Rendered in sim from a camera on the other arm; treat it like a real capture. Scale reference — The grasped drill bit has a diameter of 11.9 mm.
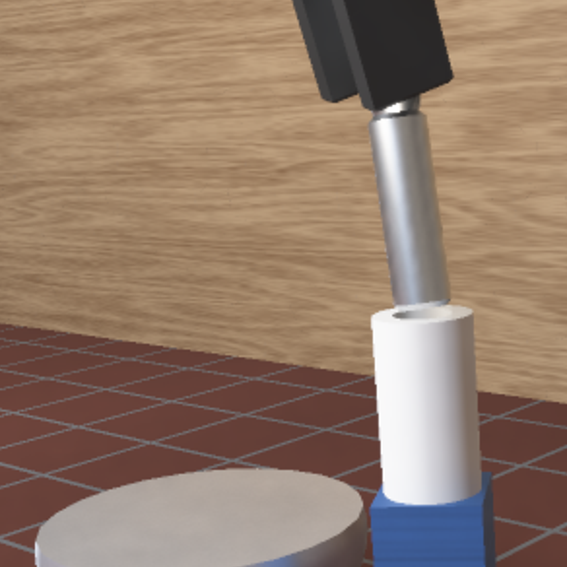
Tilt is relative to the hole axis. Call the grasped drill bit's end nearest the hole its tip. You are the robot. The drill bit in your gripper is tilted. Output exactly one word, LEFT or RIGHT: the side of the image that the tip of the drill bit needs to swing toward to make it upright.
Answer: LEFT
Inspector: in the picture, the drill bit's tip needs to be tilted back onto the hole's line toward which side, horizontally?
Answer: Left
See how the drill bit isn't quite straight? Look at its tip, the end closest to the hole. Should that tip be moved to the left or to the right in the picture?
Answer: Left
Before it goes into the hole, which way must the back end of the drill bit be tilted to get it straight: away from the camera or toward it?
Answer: The back end must be tilted 7° toward the camera.
